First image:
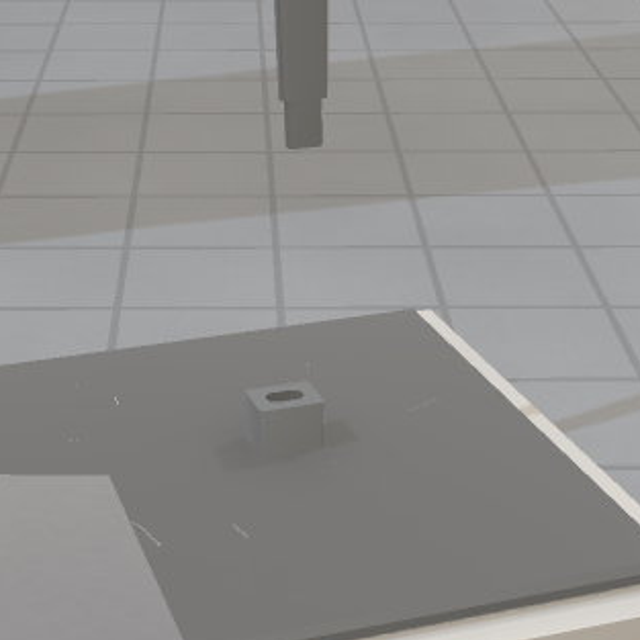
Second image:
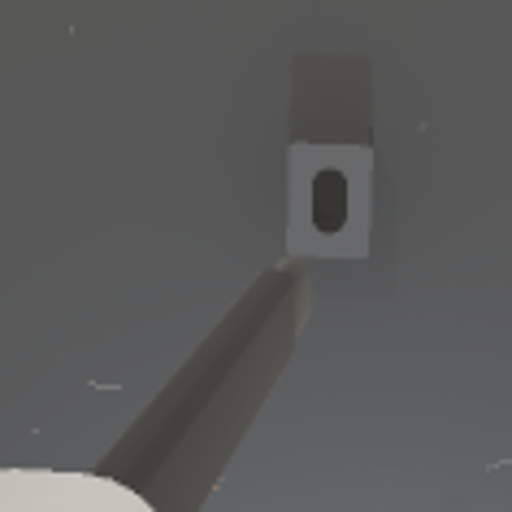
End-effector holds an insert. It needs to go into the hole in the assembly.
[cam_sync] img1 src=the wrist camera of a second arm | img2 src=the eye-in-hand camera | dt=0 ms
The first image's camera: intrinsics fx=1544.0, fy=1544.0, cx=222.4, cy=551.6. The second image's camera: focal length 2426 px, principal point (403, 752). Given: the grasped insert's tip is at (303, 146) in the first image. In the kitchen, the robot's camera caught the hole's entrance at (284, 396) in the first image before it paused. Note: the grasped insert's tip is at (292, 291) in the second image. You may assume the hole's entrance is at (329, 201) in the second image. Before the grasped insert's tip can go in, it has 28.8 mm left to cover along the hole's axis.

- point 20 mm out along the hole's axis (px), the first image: (287, 232)
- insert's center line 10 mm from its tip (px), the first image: (301, 49)
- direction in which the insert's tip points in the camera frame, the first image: [0.04, 0.92, 0.40]
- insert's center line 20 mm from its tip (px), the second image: (216, 397)
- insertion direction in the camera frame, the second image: [-0.01, -0.46, 0.89]
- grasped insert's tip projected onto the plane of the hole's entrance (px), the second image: (306, 167)
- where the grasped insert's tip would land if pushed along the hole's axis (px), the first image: (298, 387)

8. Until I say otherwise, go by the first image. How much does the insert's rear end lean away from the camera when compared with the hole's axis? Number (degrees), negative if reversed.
+9.1

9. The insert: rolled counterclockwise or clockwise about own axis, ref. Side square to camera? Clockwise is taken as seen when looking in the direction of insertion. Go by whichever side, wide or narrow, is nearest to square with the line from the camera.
counterclockwise

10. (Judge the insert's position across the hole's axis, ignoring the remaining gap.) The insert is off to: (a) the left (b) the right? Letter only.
b

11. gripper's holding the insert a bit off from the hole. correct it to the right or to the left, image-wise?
to the left

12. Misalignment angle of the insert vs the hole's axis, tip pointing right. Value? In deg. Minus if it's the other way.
+2.6

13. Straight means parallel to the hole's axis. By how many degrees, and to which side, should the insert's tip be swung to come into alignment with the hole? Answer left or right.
2.6 degrees, left

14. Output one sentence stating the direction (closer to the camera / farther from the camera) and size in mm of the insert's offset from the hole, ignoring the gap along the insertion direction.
The insert is 2.4 mm farther from the camera.

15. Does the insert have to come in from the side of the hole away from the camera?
Yes

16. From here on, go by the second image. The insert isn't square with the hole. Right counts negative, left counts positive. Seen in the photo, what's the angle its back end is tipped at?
9.4°

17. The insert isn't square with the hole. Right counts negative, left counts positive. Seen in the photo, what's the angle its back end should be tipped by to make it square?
-9.4°
